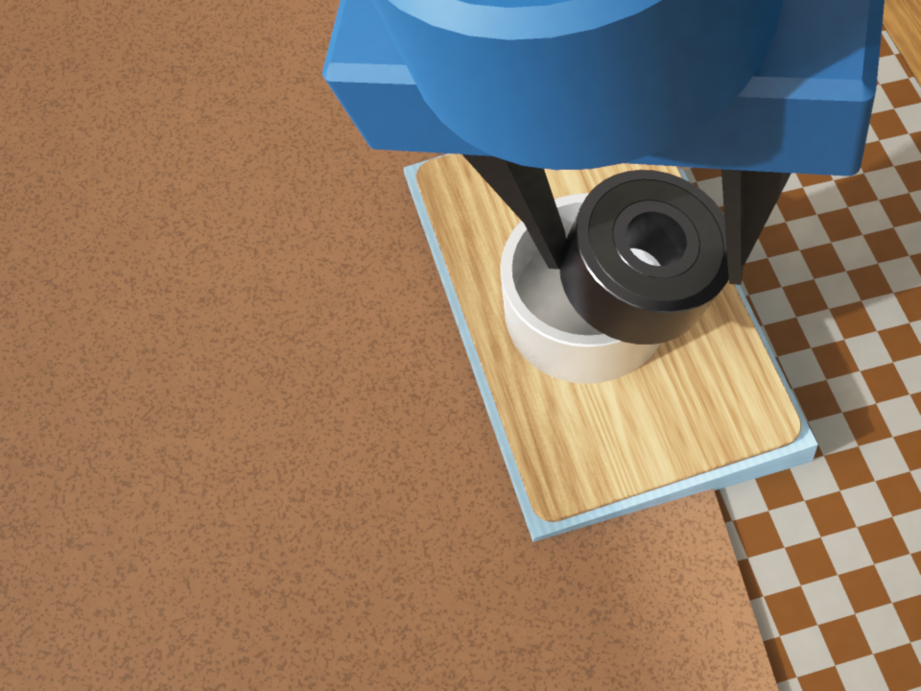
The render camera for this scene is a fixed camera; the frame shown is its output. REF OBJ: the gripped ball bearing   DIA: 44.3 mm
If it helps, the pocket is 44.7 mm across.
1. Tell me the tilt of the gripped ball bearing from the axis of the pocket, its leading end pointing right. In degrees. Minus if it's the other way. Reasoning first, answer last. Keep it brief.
Leading end at (635,274)
20 mm back along its center line: (656,239)
If it were straight, that would be at (639,238)
The difference has a component of 16.5 px right
At about 3.76 px/mm, that's 16.5 / 3.76 = 4.4 mm
Its back end leans asin(4.4 / 20) = 13° that way, so its leading end points left
Answer: -13
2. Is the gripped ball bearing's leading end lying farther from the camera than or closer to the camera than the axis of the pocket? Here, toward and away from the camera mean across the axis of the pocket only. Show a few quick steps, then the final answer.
Leading end at (635,274), pocket at (588,266)
Gap along the axis ≈ 5.0 mm
Pushed straight in, it lands at (634,282)
Its miss has a component of 12.6 px closer to the camera
Scale that way ≈ 3.02 px/mm
Offset = 12.6 / 3.02 = 4.2 mm
Answer: Closer
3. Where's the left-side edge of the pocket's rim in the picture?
(512,261)
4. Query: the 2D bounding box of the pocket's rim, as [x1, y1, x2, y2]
[512, 201, 665, 335]
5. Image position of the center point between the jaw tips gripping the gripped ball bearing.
(646,263)
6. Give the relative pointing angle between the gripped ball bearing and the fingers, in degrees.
23 degrees
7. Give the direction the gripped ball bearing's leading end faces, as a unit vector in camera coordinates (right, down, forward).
[-0.14, 0.41, 0.90]
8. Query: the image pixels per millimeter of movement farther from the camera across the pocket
3.0
